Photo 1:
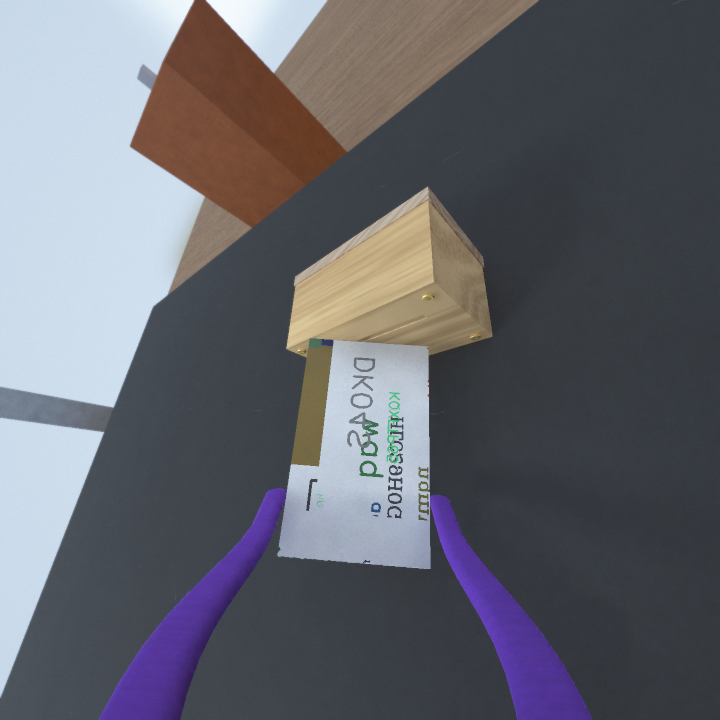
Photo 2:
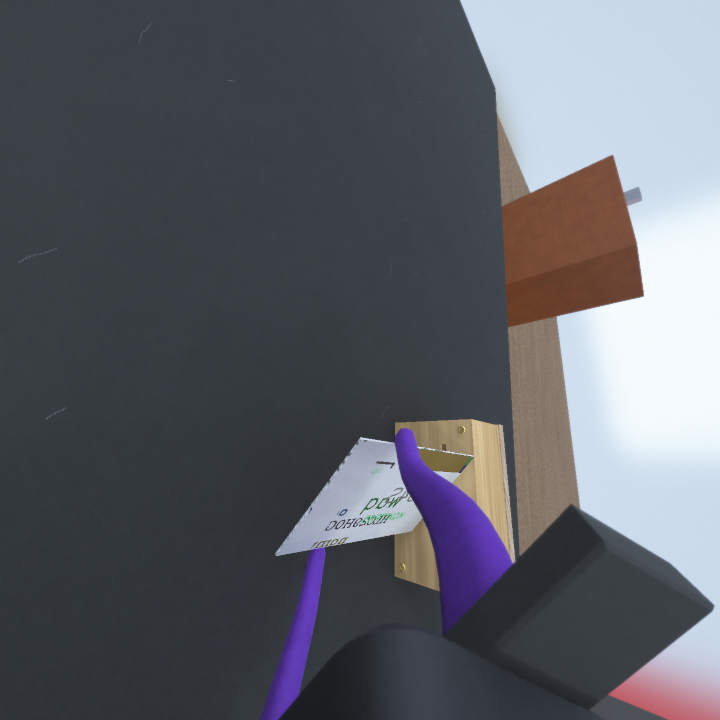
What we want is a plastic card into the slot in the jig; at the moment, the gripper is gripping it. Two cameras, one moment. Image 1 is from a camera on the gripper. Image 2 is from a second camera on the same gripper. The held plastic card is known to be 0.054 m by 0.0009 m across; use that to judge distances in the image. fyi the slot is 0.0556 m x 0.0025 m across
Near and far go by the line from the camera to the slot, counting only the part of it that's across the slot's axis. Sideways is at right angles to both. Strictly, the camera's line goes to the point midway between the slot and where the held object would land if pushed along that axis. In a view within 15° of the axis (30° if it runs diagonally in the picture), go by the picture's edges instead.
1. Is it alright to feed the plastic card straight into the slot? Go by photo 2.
Not yet. Swing the plastic card's tail end 2° toward the bottom of the picture, pivoting on its tip. Roll it 43° counterclockwise, as seen from its tail end. Move the plastic card 3.0 mm toward the bottom of the picture and 1.0 mm to the near side. Then slide it straight in.

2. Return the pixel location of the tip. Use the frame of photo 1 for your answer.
(368, 342)

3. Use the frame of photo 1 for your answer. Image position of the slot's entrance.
(370, 337)

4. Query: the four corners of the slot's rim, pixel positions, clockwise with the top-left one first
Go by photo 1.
(327, 352), (422, 315), (426, 317), (330, 354)

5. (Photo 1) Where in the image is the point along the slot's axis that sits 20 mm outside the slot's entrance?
(369, 379)

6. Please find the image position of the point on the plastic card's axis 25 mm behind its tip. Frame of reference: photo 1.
(365, 395)

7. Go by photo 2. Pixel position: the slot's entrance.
(445, 500)

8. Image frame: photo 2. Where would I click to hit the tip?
(441, 494)

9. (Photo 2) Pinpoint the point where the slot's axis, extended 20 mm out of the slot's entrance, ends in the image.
(425, 503)

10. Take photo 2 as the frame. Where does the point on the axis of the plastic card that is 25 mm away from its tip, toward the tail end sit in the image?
(415, 495)

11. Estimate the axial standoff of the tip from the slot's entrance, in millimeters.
1.1

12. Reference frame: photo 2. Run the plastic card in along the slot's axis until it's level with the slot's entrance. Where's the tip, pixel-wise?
(442, 494)

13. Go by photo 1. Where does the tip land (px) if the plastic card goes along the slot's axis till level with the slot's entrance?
(368, 340)
